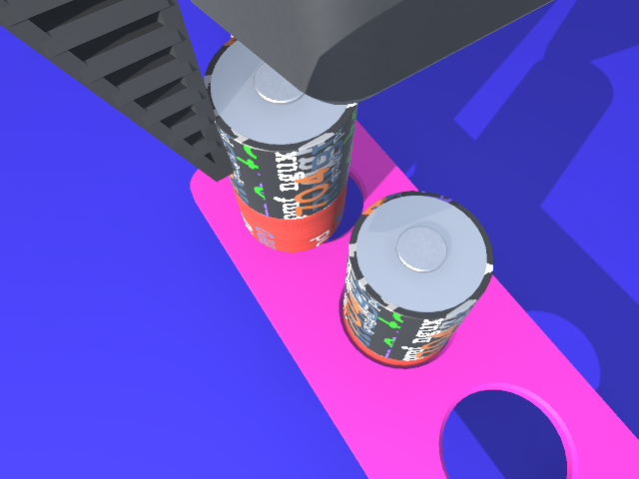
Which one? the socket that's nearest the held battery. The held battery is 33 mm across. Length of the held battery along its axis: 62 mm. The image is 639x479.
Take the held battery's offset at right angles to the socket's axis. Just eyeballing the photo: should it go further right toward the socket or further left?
It should go further right.
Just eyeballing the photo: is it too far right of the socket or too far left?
It's too far left.
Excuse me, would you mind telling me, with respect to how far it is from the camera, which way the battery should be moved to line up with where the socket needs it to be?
Farther from the camera
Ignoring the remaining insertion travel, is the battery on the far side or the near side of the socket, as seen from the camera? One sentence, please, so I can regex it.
It is on the near side.
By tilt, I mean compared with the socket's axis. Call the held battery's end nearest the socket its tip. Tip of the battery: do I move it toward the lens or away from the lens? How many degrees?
Toward the lens, 7°
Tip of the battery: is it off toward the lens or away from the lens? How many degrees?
Away from the lens, 7°
